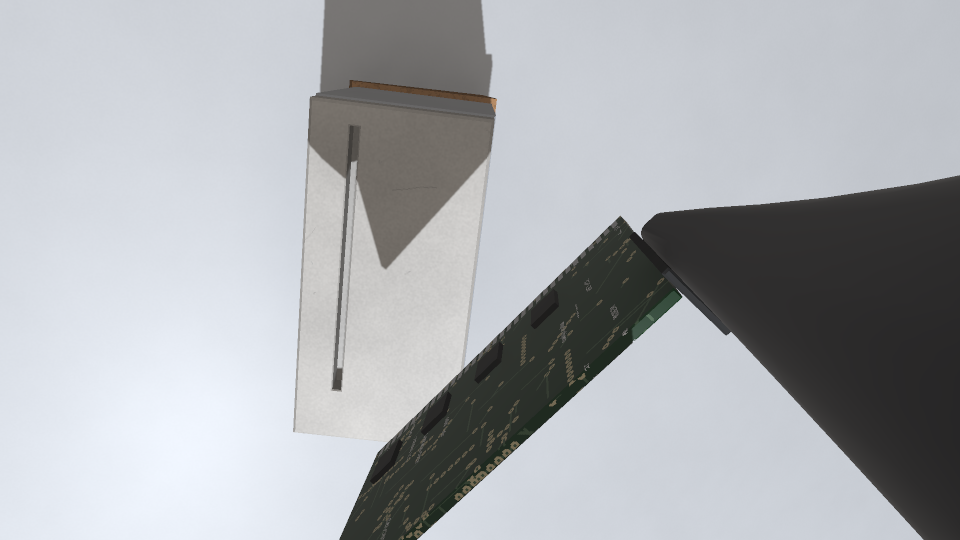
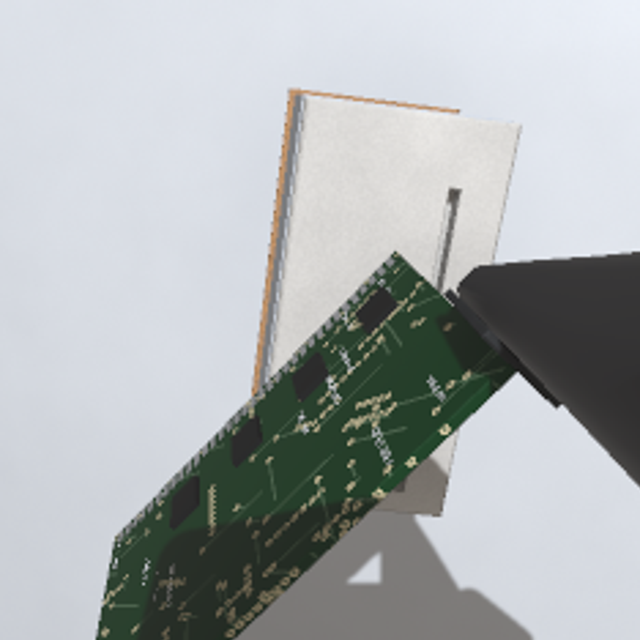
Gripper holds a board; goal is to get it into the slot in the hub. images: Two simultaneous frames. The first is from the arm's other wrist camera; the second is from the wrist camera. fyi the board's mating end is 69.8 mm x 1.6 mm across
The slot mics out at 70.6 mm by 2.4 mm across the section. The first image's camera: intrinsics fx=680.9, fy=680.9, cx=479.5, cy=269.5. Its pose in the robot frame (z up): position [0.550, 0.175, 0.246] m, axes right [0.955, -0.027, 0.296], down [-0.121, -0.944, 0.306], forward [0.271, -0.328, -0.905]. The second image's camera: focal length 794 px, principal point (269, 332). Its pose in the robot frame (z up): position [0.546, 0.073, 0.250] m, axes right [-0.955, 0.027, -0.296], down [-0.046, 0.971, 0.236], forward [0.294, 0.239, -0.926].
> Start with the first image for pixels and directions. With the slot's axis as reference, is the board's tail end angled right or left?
left
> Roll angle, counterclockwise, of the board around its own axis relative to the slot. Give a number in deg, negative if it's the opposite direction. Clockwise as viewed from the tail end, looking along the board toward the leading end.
-36
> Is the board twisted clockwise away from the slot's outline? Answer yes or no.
Yes
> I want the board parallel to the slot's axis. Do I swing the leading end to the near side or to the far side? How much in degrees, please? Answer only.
near side, 1 deg
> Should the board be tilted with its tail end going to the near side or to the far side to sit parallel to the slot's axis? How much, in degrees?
far side, 1 deg
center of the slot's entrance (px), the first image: (344, 265)
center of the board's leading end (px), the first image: (494, 343)
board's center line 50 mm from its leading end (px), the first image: (472, 479)
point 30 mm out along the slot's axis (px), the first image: (318, 304)
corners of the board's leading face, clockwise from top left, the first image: (382, 447), (614, 220), (620, 226), (387, 452)
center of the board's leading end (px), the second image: (252, 402)
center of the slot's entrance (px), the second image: (425, 349)
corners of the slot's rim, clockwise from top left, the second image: (449, 192), (460, 193), (404, 490), (394, 489)
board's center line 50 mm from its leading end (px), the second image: (277, 587)
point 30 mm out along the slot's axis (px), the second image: (455, 398)
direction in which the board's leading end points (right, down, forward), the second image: [-0.08, -0.32, 0.94]
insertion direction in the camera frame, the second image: [0.00, -0.28, 0.96]
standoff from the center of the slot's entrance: 42 mm
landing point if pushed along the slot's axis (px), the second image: (256, 332)
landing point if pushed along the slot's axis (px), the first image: (490, 280)
